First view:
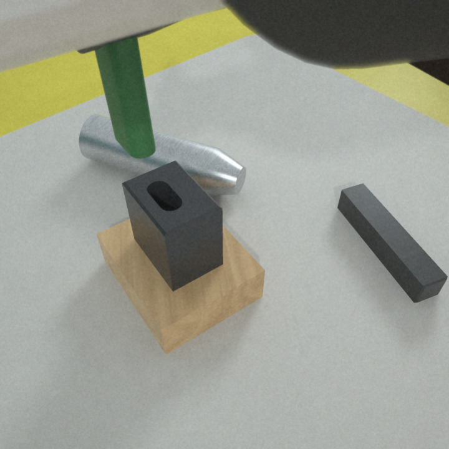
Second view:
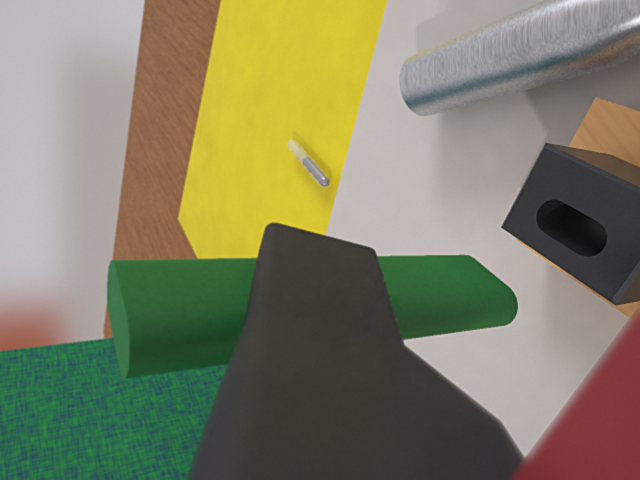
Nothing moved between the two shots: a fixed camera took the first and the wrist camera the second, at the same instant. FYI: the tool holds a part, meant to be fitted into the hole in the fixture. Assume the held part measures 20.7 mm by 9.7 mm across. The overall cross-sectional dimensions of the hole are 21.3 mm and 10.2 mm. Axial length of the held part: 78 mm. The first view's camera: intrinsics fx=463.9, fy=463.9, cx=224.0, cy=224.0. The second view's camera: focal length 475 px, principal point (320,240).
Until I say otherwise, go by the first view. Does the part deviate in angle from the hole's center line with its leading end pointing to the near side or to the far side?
near side
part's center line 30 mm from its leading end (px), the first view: (119,64)
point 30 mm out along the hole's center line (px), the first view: (156,140)
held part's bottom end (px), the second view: (481,289)
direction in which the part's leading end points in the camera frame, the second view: [0.85, 0.01, 0.53]
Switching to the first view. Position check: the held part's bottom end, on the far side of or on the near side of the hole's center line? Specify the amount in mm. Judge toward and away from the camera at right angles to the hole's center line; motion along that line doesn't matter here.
near side, 12 mm
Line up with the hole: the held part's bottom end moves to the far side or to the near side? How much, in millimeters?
far side, 12 mm
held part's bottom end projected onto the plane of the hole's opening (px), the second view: (571,278)
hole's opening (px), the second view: (569,227)
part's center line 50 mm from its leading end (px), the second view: (291,302)
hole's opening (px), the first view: (164,195)
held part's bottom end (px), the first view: (135,142)
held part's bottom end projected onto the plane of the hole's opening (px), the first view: (148,217)
